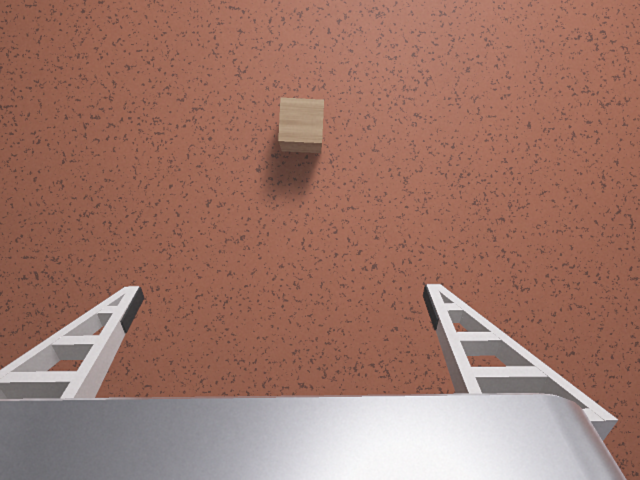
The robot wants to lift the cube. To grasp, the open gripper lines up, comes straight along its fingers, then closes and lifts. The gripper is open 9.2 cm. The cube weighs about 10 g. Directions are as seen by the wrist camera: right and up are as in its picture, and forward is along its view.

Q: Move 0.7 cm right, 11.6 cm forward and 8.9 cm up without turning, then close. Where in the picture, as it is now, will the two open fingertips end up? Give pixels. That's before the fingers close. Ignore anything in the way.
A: [237, 123] and [386, 123]

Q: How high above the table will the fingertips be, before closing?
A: 1.1 cm

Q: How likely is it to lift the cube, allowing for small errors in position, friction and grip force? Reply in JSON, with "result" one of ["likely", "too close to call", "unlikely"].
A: {"result": "likely"}

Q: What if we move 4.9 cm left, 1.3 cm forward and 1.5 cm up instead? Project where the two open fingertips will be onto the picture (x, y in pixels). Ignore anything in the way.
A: [23, 246] and [279, 244]
